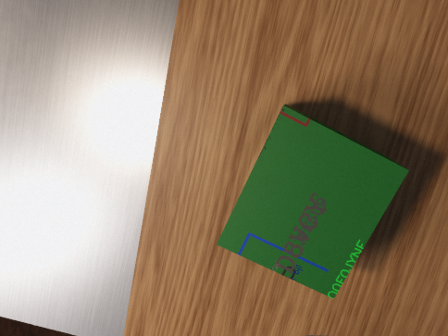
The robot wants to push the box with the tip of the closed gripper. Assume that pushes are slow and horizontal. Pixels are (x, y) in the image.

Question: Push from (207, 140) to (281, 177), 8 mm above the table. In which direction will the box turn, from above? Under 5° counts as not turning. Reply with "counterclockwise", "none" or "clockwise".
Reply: none
